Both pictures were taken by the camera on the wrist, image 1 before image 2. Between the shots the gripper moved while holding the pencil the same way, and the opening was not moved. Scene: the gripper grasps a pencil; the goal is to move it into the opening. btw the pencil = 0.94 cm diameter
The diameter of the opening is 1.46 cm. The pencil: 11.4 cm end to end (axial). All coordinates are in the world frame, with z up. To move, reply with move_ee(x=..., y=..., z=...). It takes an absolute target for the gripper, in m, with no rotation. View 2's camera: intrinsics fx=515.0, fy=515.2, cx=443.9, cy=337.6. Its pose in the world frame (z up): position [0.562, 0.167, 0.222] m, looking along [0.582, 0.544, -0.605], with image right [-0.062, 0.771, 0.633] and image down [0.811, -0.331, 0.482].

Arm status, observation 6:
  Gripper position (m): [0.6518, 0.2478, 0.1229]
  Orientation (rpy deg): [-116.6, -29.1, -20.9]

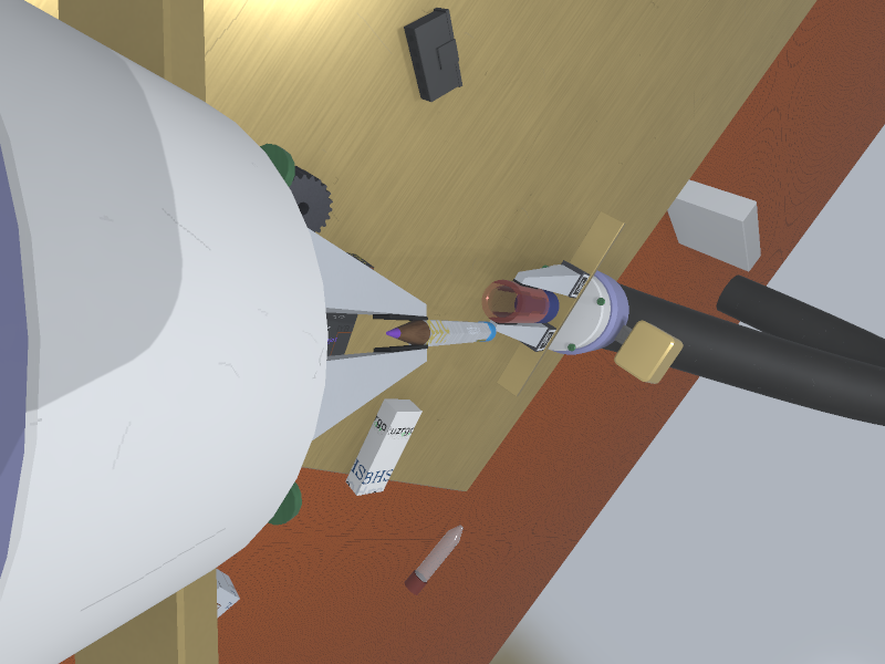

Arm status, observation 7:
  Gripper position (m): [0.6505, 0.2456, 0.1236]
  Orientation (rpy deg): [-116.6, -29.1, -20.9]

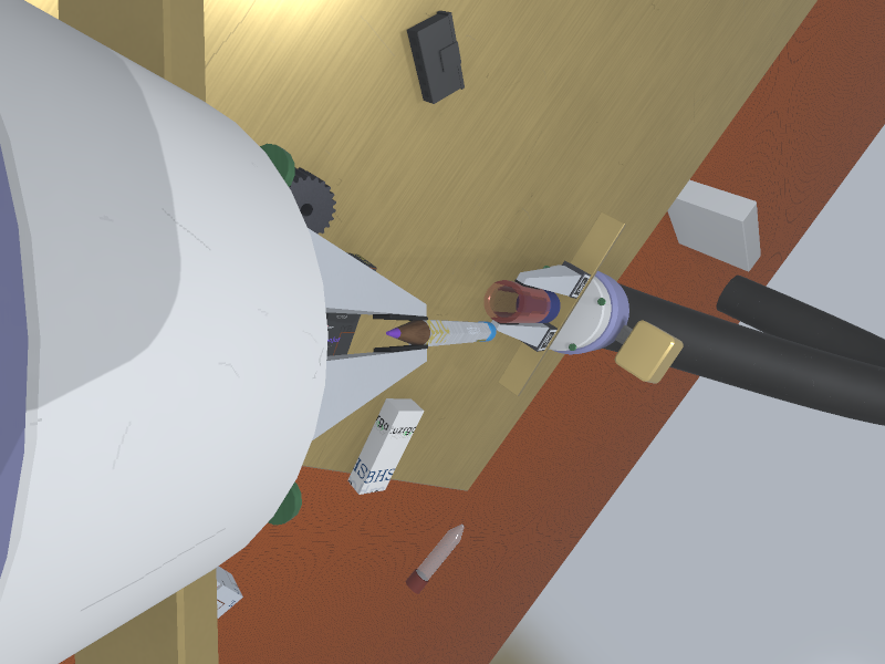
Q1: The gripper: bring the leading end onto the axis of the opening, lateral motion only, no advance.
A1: move_ee(x=0.6367, y=0.2532, z=0.1231)
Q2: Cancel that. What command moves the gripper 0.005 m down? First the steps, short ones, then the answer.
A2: Now at [0.6505, 0.2456, 0.1236]
Move by [0.0000, 0.0000, -0.0050]
x: 0.6505 + 0.0000 = 0.6505
y: 0.2456 + 0.0000 = 0.2456
z: 0.1236 - 0.0050 = 0.1186
Answer: move_ee(x=0.6505, y=0.2456, z=0.1186)
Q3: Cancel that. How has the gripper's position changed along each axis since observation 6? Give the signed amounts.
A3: [-0.0013, -0.0022, 0.0007]
